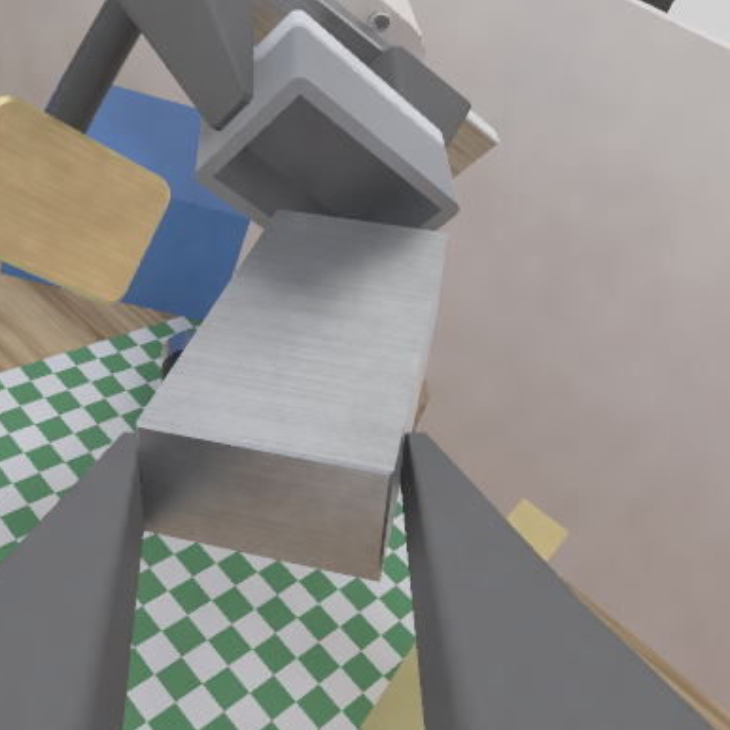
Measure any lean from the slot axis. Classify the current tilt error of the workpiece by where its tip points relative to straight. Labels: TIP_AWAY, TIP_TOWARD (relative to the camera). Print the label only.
TIP_AWAY
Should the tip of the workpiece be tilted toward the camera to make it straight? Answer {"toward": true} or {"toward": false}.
{"toward": true}
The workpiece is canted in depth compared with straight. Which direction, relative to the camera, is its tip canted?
Away from the camera
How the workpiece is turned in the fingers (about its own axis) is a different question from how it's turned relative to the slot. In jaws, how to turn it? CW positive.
-2°
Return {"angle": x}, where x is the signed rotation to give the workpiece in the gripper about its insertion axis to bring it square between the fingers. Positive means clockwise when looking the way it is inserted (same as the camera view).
{"angle": -2}
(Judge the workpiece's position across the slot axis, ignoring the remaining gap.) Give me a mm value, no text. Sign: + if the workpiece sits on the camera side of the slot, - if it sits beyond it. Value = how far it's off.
-8.7
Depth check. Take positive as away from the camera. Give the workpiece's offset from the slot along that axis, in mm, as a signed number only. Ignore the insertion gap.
+8.7
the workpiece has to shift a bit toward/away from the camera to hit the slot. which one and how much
toward, 8.7 mm
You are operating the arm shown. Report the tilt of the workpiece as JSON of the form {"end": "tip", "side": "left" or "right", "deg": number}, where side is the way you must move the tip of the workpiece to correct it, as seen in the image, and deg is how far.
{"end": "tip", "side": "left", "deg": 13}
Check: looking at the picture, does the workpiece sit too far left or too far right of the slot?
Too far right
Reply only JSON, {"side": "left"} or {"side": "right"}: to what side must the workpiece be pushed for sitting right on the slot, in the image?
{"side": "left"}
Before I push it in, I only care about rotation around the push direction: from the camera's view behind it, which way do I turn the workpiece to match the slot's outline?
Clockwise
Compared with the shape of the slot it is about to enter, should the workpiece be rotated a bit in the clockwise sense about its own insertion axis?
Yes
